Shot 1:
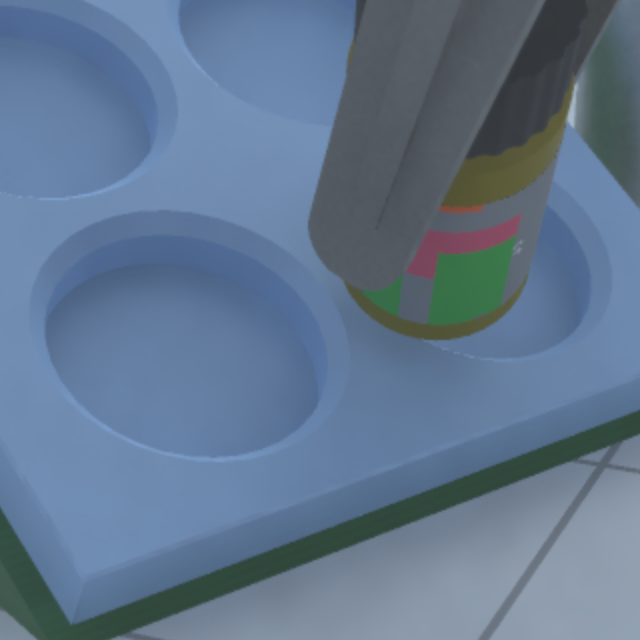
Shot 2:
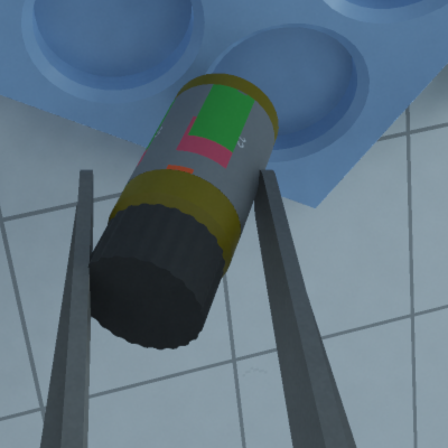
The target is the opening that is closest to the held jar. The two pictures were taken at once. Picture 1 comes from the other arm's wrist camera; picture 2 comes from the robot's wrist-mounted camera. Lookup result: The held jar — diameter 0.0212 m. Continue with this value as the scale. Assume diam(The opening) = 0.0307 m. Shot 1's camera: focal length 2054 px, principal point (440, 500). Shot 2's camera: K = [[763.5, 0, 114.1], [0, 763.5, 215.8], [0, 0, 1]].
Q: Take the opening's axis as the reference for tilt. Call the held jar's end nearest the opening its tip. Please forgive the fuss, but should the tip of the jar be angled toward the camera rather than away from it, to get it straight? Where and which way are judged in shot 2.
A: Yes
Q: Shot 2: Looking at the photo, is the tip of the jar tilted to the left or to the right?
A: To the right.
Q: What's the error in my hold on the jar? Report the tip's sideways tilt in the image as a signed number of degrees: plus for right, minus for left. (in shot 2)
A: 19°
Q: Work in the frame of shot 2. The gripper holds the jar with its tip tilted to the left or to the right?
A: The tip is tilted to the right.
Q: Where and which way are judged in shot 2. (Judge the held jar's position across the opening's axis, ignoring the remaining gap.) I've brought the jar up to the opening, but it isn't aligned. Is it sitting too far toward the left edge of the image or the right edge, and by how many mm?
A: The left edge, 11 mm
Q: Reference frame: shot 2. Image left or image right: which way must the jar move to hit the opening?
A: Image right
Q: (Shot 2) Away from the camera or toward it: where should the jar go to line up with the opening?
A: Away from it
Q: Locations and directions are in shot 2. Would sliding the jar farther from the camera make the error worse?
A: No
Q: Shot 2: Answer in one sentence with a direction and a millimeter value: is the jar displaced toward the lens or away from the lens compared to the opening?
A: It is displaced 4 mm toward the lens.
